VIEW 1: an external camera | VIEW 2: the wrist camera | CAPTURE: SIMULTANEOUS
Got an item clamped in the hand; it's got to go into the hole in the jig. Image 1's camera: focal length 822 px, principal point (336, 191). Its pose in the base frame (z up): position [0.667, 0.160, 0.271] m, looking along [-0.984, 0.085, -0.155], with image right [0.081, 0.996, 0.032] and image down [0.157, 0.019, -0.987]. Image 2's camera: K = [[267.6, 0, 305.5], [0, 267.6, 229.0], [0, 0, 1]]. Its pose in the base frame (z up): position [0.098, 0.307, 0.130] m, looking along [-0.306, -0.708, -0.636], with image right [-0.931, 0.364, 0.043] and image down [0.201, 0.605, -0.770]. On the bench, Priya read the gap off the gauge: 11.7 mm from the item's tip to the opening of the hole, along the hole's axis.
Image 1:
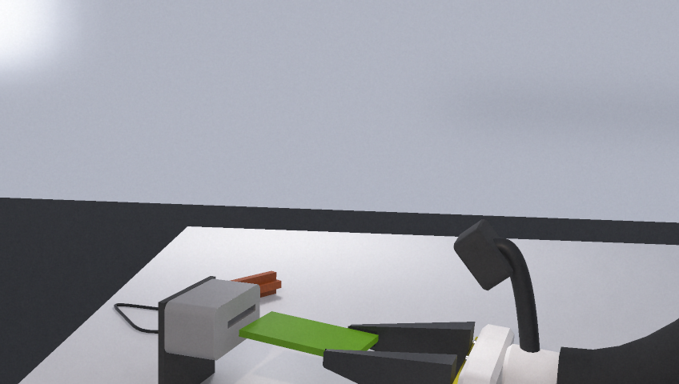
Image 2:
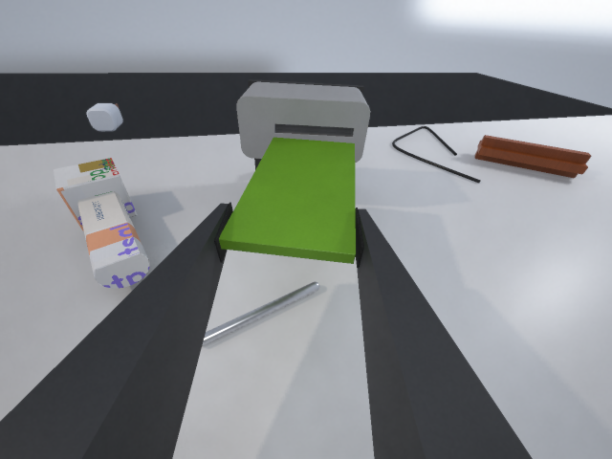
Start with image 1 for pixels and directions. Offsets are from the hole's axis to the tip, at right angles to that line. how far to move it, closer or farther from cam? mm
closer, 2 mm

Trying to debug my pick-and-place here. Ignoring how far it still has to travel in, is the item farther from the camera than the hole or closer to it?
Farther

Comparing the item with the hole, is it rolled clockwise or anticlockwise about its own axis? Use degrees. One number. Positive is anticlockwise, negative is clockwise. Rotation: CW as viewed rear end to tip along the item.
+1

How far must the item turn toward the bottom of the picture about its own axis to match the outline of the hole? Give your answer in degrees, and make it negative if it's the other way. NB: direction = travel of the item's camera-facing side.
-1

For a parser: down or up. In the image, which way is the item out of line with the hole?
down

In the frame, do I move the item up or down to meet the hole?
up

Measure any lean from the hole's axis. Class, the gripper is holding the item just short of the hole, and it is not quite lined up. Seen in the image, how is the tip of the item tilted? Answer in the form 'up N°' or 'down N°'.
up 4°

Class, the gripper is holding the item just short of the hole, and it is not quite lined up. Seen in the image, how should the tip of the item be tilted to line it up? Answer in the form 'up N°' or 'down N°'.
down 4°

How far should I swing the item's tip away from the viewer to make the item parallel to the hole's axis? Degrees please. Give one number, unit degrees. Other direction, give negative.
-4

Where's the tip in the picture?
(255, 323)

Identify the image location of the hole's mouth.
(242, 315)

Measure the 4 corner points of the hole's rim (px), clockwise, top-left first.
(228, 321), (255, 303), (255, 310), (227, 329)

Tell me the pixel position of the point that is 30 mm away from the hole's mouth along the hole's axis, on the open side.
(276, 320)

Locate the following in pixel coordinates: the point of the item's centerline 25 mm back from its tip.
(283, 329)

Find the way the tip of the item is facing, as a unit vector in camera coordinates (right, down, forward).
[-0.91, -0.14, 0.39]

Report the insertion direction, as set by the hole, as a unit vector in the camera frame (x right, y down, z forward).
[-0.95, -0.08, 0.31]

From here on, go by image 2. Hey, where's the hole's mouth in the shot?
(314, 130)

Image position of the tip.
(313, 144)

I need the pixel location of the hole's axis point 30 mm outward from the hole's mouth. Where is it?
(313, 148)

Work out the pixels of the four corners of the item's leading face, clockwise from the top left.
(273, 137), (354, 143), (353, 151), (274, 145)

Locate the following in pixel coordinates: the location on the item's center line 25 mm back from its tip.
(308, 162)

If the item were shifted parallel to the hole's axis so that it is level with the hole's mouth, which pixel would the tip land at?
(313, 137)

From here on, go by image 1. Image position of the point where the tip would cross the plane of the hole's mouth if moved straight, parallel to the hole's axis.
(242, 321)

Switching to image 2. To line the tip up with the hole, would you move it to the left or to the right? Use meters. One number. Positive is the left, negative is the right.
0.000

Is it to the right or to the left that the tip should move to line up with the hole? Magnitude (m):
0.000 m

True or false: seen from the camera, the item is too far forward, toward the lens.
False

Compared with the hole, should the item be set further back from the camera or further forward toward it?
Further forward
